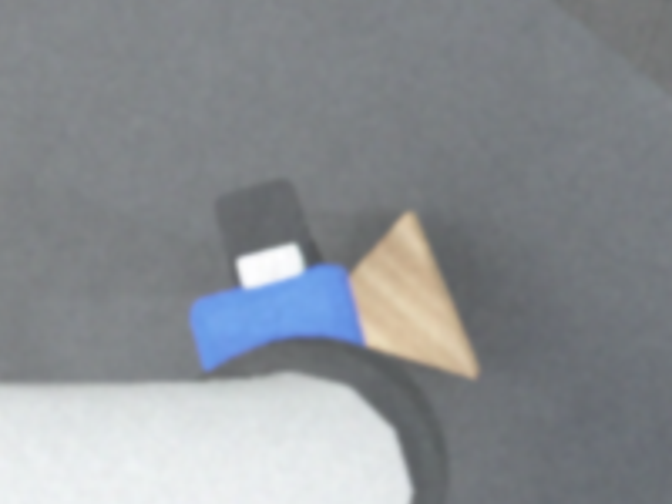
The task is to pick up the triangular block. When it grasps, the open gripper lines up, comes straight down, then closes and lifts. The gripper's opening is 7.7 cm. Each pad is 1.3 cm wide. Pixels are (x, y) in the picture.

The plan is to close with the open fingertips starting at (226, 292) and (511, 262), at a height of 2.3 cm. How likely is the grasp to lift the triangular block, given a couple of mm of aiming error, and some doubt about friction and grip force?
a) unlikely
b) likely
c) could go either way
c
